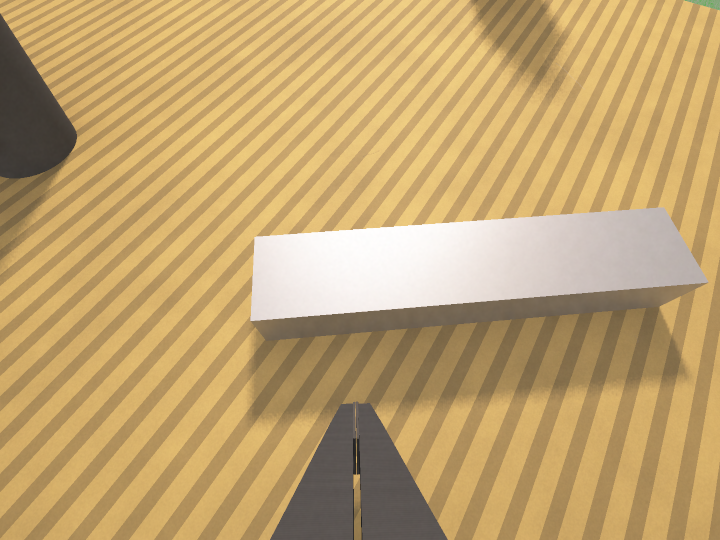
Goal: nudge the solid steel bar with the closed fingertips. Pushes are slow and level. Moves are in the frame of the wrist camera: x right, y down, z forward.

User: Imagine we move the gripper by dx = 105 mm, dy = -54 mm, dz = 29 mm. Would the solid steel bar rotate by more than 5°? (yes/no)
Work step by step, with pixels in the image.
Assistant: The push goes from (355, 417) to (595, 268).
In the image, it goes mostly right.
The center of mass is at (466, 273). Projected to the push's height, it's at (472, 264).
The push's line passes below the center of mass.
Pushing right, below the center of mass, turns it counterclockwise.
Answer: yes

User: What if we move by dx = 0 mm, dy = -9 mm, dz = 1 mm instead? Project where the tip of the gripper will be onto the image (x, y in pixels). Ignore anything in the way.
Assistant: (355, 391)

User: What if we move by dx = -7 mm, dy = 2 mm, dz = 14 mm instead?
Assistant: (338, 408)

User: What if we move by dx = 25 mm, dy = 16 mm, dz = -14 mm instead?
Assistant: (432, 484)

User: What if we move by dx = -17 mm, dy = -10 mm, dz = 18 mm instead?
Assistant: (313, 374)
